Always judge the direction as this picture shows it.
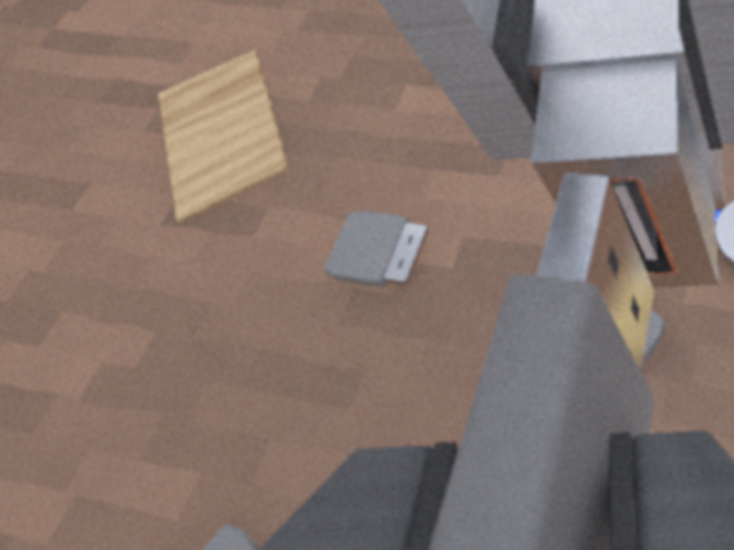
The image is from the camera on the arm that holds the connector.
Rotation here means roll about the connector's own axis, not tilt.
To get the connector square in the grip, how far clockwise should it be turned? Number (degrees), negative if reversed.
10.8
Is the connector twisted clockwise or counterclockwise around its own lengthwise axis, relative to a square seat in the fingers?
Counterclockwise
